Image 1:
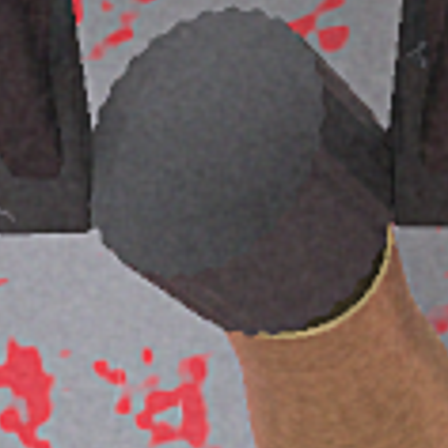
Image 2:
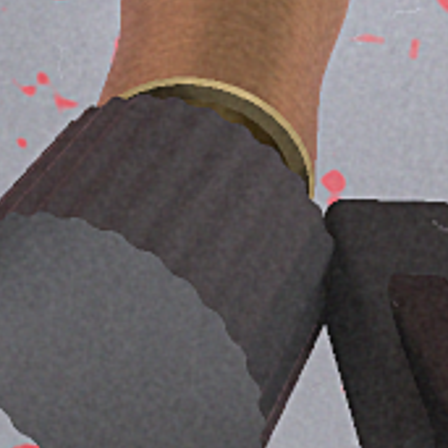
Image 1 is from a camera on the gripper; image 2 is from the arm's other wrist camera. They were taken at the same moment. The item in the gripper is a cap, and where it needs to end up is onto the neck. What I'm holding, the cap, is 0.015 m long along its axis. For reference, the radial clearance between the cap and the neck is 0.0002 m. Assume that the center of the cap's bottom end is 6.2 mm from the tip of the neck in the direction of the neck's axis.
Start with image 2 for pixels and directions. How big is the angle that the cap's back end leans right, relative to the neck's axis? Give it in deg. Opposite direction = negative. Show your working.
Leading end at (185, 230)
10 mm back along its center line: (126, 318)
If it were straight, that would be at (167, 323)
The difference has a component of 41.4 px left
At about 14.52 px/mm, that's 41.4 / 14.52 = 2.9 mm
Its back end leans asin(2.9 / 10) = 17° that way, so its leading end points right
Answer: -17
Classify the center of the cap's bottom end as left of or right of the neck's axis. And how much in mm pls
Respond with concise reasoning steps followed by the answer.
Leading end at (185, 230), neck at (194, 181)
Gap along the axis ≈ 6.2 mm
Pushed straight on, it lands at (195, 182)
Its miss has a component of 0.9 px right
Scale that way ≈ 12.41 px/mm
Offset = 0.9 / 12.41 = 0.1 mm
Answer: Right, 0.1 mm
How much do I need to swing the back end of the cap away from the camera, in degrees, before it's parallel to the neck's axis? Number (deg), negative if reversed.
-5
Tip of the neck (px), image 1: (292, 245)
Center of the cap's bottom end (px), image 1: (280, 211)
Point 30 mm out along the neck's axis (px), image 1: (218, 53)
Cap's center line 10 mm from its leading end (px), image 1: (225, 165)
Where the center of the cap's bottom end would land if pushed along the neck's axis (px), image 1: (293, 245)
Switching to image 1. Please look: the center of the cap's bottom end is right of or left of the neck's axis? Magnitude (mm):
Right, 0.1 mm
